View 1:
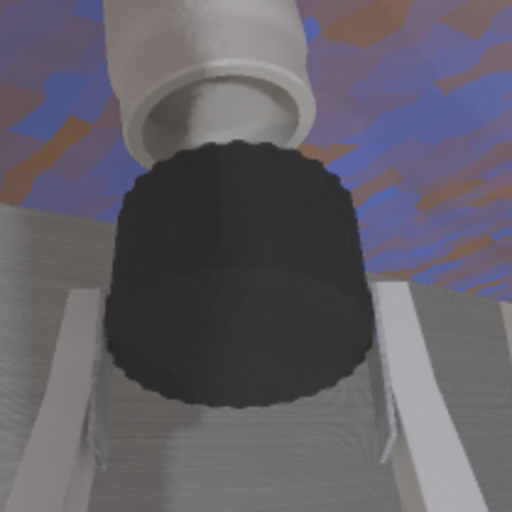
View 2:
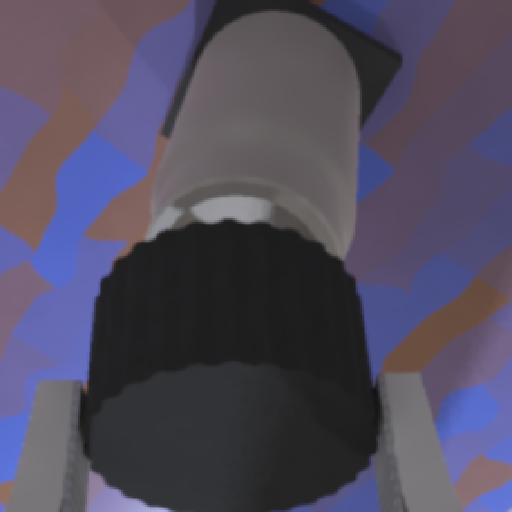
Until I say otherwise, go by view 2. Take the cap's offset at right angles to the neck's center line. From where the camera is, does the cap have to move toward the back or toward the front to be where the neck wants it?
back

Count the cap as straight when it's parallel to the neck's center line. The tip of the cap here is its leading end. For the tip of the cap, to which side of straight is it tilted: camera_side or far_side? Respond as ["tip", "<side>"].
["tip", "camera_side"]

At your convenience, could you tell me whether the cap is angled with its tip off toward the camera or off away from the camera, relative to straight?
Toward

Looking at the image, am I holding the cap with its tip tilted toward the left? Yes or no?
Yes

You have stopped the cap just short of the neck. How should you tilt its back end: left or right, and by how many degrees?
Left, 10°
